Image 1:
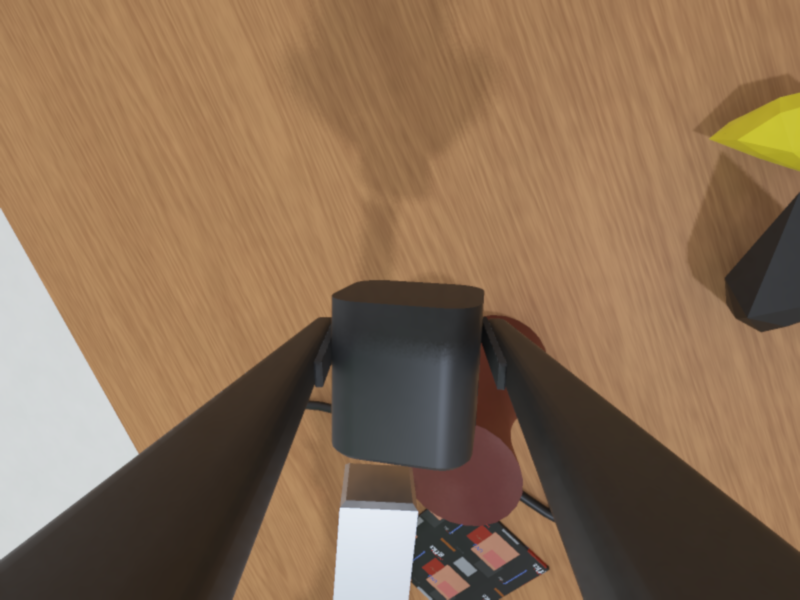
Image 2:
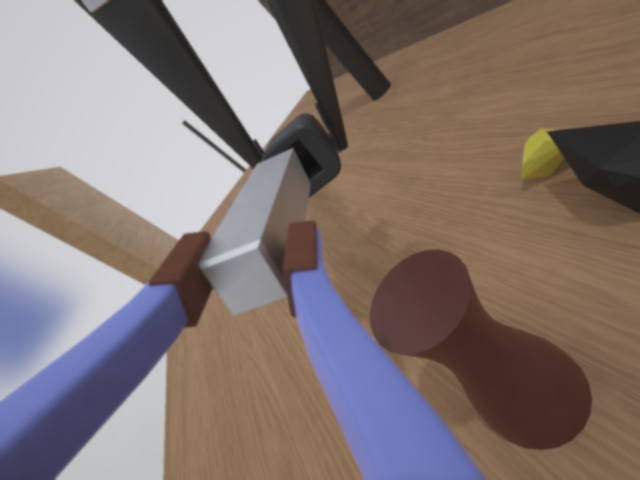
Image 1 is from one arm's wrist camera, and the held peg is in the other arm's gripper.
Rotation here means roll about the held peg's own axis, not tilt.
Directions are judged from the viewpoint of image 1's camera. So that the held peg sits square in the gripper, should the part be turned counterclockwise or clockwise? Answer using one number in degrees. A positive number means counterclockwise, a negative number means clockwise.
18
